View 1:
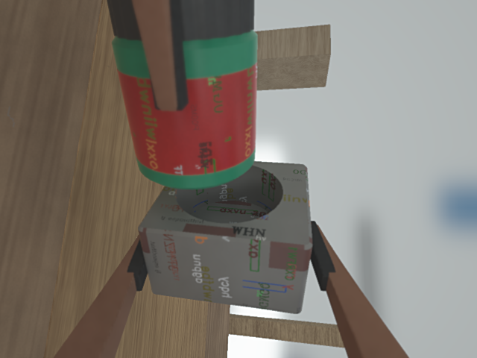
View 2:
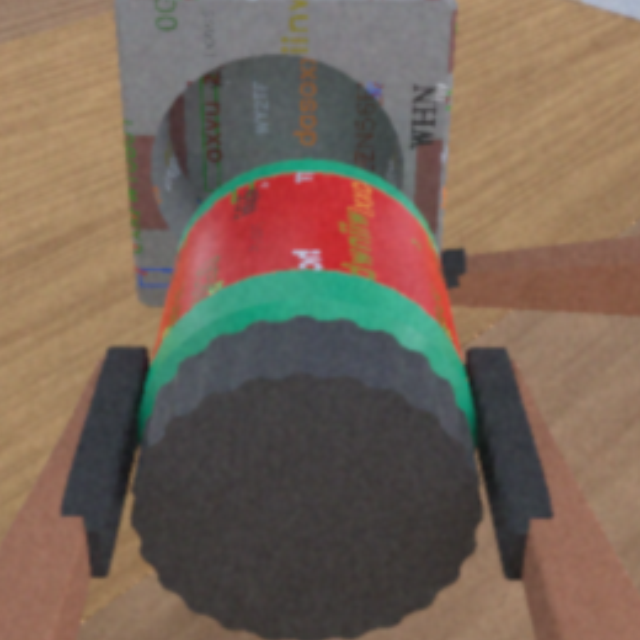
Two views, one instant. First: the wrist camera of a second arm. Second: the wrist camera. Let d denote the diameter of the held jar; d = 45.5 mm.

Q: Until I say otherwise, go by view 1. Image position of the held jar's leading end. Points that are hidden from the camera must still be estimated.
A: [197, 159]
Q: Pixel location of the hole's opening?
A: [229, 188]
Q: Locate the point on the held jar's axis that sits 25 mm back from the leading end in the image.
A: [191, 97]
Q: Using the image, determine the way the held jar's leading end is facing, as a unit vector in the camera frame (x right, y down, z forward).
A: [0.03, 0.84, 0.54]
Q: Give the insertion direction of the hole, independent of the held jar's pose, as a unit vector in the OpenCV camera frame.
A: [0.02, 0.85, 0.52]
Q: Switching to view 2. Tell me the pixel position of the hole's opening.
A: [277, 175]
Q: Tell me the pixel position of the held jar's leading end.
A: [307, 274]
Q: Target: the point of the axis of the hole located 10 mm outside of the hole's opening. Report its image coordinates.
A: [274, 199]
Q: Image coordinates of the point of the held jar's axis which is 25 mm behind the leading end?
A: [307, 357]
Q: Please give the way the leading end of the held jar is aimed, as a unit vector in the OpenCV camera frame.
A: [0.00, -0.43, 0.90]
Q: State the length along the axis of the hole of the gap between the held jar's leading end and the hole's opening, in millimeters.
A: 16.5
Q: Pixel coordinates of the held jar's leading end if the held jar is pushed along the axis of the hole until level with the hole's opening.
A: [309, 230]
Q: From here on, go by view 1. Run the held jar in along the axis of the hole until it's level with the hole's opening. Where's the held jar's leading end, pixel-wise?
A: [200, 194]
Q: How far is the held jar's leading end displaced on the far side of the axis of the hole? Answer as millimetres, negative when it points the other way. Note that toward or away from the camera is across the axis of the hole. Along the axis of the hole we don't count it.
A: -3.0
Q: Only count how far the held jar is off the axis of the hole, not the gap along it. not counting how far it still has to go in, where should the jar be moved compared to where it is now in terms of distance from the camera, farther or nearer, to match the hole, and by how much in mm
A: farther, 3.0 mm
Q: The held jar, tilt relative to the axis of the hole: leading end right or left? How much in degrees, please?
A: 1 deg right
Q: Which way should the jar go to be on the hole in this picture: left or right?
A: right
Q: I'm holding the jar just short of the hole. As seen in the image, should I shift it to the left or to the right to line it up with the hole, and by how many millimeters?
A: To the right, 12.3 mm
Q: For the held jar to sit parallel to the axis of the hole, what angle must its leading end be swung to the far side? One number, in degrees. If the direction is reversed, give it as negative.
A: -1
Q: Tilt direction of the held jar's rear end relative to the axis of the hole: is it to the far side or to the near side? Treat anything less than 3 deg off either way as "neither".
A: neither
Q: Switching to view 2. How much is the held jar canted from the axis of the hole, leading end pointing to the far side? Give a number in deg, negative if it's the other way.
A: 0
